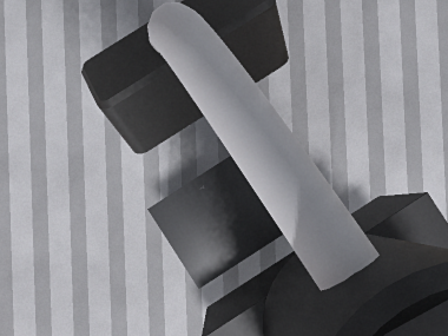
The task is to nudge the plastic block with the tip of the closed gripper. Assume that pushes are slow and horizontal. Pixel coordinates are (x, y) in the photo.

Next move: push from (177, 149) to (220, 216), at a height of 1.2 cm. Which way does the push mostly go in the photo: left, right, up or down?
down

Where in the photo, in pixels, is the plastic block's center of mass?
(220, 217)

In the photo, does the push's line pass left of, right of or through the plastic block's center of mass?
Through it

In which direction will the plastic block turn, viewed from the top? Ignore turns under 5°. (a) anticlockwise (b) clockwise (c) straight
c
